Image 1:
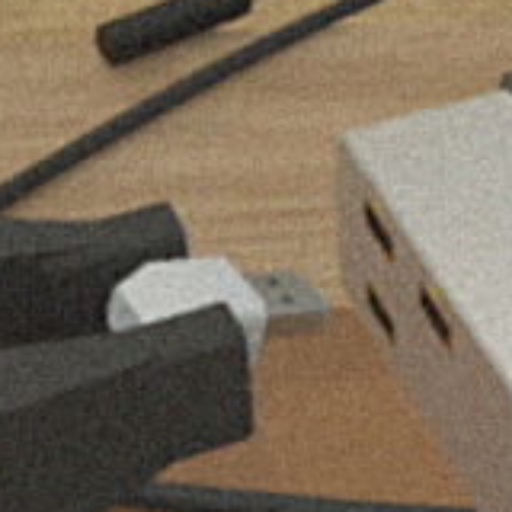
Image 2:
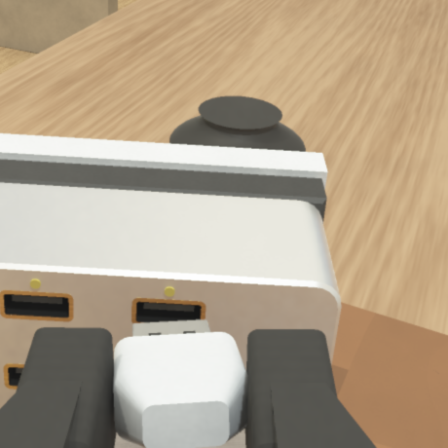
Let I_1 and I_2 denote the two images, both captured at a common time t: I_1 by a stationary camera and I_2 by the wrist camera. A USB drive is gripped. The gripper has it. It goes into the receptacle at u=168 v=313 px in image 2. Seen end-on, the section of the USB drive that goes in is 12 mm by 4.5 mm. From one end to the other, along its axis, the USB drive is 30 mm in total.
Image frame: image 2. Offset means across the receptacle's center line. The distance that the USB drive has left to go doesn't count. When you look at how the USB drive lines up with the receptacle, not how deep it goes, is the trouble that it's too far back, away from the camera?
No

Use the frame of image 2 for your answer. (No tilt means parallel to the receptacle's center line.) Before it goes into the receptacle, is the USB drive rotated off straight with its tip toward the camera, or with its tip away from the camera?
It's rotated with its tip away from the camera.

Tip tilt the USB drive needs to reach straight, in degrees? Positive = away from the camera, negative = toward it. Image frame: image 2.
-17.4°

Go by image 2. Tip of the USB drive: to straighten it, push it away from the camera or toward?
Toward

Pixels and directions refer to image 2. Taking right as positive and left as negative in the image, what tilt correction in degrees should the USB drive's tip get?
5.4°

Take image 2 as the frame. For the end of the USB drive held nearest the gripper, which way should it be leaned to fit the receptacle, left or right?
left

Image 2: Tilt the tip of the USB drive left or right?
Right

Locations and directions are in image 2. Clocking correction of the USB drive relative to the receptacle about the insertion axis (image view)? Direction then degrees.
CW 3.5 deg

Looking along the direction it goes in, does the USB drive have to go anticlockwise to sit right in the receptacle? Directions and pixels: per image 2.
No

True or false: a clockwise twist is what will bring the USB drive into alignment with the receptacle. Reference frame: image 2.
True
